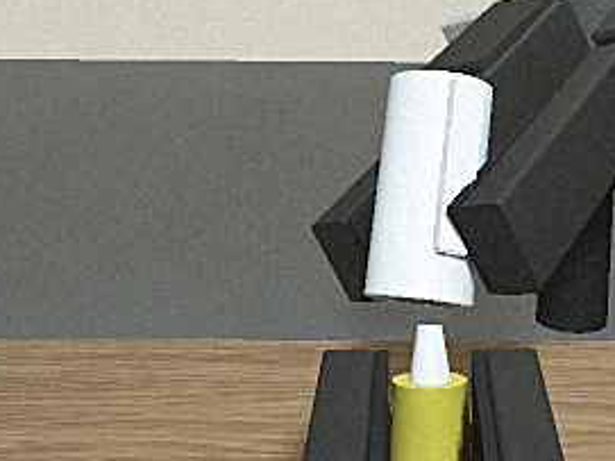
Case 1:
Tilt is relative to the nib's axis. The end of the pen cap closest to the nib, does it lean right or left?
It leans left.
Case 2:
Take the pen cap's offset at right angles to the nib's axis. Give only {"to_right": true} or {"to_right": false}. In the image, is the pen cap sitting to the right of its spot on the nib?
{"to_right": false}
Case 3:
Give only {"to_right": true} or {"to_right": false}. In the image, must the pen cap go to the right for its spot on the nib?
{"to_right": true}
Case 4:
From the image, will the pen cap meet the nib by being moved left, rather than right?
No
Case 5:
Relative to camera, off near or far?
Far
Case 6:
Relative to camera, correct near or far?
Near
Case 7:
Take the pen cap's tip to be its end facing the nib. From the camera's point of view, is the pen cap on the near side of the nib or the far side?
The far side.
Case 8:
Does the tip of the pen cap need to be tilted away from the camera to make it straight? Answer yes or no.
yes
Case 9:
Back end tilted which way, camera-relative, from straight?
Away from the camera.
